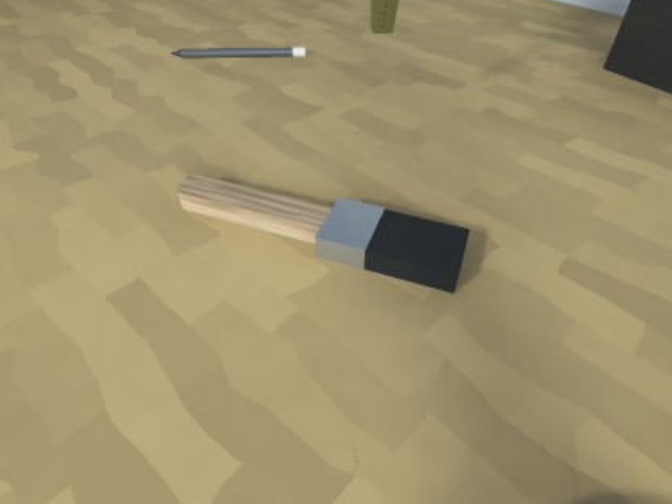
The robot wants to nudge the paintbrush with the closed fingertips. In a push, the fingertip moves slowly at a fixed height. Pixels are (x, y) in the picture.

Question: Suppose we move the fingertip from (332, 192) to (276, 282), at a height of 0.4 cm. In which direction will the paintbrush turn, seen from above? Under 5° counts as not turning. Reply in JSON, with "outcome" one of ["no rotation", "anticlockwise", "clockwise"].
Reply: {"outcome": "anticlockwise"}
